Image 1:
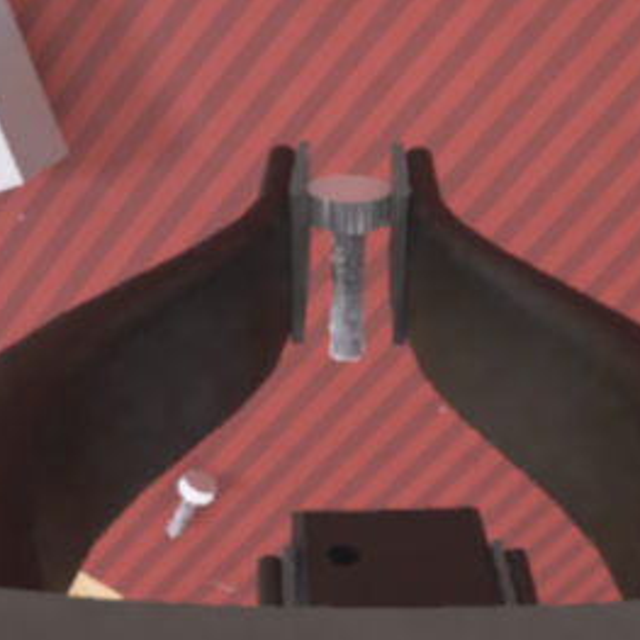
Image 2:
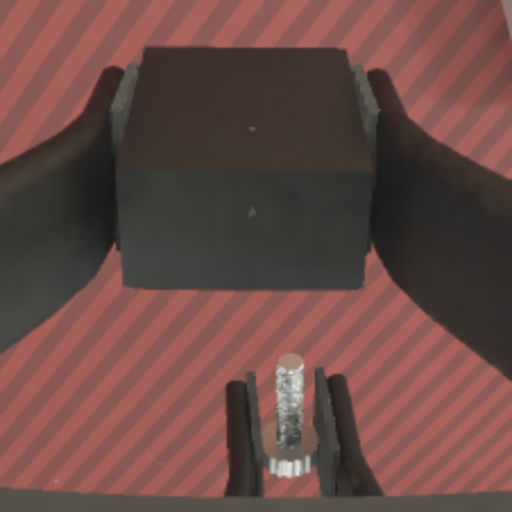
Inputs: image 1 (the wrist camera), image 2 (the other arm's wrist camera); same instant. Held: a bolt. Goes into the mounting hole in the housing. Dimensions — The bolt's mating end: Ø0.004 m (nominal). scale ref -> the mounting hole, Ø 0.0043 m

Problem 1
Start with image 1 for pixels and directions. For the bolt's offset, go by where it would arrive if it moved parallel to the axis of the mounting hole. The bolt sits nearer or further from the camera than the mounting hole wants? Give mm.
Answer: Further, 2.4 mm.
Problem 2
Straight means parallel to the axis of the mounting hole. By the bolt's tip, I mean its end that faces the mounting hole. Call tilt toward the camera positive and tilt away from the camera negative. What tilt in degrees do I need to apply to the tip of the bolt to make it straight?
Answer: -2°
